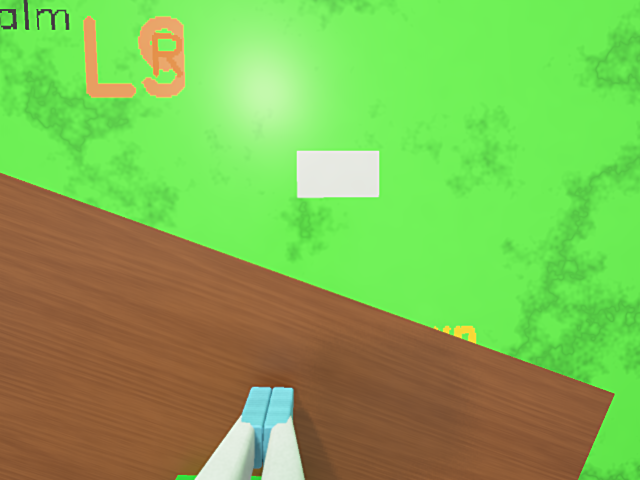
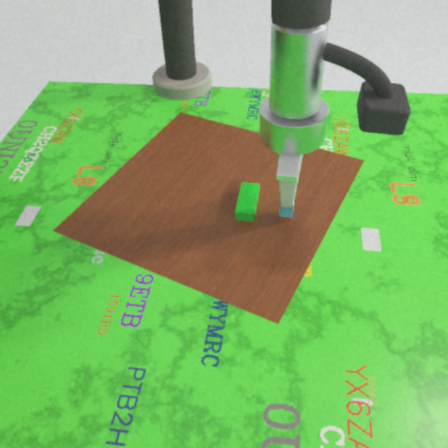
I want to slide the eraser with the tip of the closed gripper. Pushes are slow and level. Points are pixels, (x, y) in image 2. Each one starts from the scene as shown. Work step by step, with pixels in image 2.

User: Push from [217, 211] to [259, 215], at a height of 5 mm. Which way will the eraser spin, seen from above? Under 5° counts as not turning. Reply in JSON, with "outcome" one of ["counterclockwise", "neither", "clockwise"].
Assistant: Center of mass: [247, 201]
Looking along the push, its line passes 20 mm right of the center of mass.
Pushing on the right turns it counterclockwise.
Answer: {"outcome": "counterclockwise"}

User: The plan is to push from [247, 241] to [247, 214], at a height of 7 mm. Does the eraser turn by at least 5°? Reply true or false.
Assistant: Center of mass: [247, 201]
The line of the push goes through the center of mass.
That leaves almost no lever to turn it.
Answer: false
